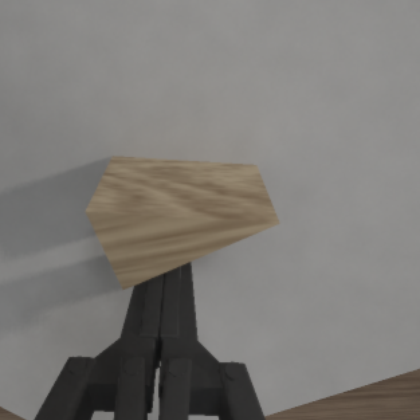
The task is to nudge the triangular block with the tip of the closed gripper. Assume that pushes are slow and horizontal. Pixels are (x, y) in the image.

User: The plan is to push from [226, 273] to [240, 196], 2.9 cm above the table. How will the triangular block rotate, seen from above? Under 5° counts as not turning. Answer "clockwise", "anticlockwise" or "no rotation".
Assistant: anticlockwise
